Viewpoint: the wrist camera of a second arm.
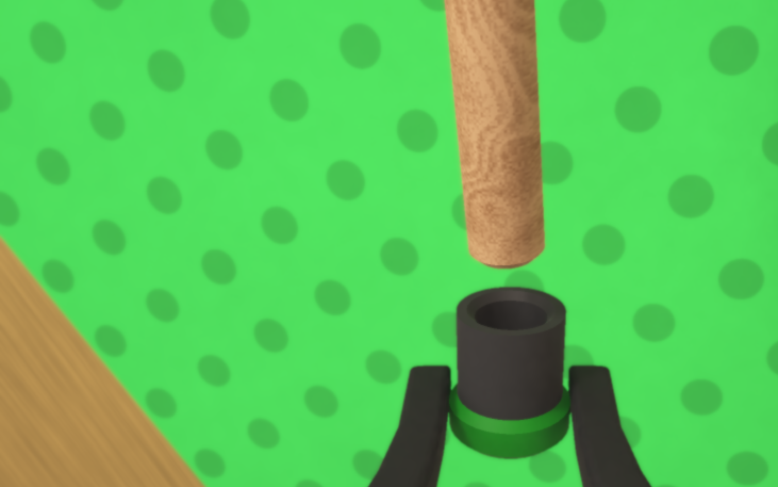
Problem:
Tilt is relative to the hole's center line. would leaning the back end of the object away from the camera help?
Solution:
yes
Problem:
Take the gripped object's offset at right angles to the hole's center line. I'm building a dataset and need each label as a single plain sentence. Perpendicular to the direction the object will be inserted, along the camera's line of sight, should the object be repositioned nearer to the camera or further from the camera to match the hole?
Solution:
It should be repositioned further from the camera.
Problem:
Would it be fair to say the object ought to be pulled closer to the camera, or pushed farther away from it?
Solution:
pushed
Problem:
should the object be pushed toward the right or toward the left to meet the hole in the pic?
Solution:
toward the right
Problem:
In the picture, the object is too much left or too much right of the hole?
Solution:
Too much left
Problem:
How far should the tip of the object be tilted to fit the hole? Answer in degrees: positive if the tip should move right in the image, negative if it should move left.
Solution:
-4°
